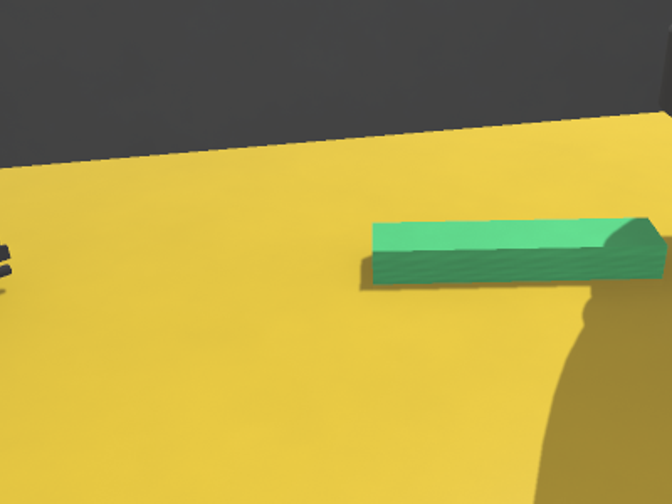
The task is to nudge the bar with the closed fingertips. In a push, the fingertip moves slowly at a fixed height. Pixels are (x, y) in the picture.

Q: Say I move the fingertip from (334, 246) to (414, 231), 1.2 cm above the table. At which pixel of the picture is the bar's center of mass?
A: (514, 250)

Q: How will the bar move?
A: It slides, and turns clockwise by about 5° (seen from above).
